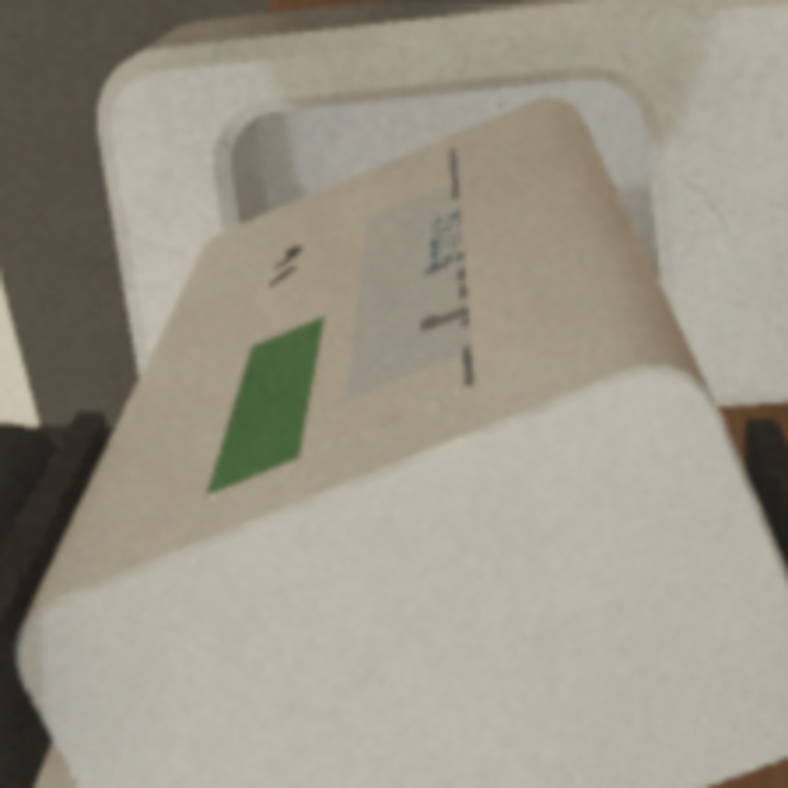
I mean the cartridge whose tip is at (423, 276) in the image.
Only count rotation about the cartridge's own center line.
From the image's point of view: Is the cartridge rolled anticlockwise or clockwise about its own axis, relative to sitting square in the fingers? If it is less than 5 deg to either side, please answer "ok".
Anticlockwise
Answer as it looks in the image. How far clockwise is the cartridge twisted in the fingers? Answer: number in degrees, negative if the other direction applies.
-24
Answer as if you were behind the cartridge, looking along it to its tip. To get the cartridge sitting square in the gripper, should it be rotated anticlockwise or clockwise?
Clockwise
